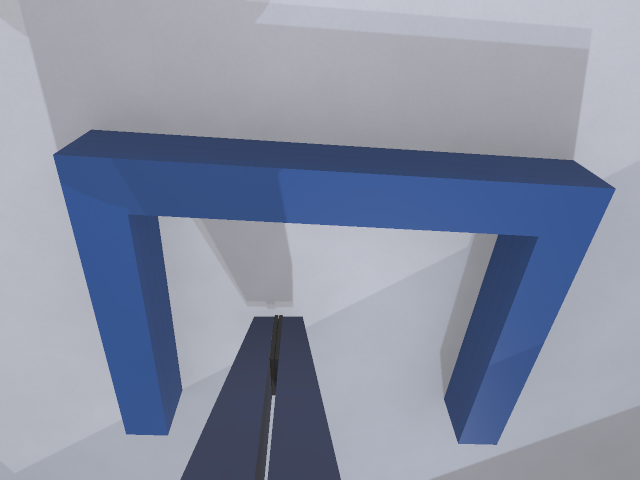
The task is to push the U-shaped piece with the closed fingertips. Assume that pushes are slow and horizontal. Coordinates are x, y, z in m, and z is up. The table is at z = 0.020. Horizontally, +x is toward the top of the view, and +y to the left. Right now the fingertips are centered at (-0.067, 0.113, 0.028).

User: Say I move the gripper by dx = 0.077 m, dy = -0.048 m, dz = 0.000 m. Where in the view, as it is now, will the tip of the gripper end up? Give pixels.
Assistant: (457, 99)

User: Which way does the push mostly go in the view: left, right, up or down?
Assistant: up

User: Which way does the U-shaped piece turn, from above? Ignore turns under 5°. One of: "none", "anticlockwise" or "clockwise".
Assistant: none
